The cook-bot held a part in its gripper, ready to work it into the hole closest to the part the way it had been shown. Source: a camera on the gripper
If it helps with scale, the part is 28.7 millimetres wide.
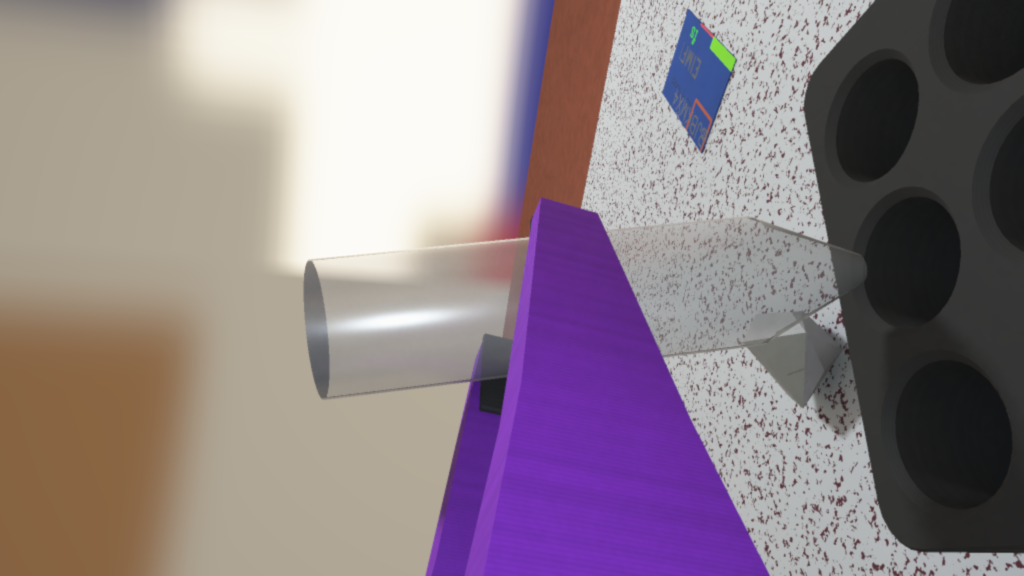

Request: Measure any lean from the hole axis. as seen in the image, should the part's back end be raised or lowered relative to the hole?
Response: it should be raised.

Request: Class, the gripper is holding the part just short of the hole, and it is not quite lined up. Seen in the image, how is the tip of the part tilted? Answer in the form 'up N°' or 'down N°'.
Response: up 10.5°

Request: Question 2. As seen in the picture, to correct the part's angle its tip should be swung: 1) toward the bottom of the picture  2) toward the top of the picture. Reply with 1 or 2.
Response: 1

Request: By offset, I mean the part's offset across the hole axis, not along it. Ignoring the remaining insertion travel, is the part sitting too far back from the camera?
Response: Yes.

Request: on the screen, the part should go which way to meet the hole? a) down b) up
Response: b

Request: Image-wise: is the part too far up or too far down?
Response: Too far down

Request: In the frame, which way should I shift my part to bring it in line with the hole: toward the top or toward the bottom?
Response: top
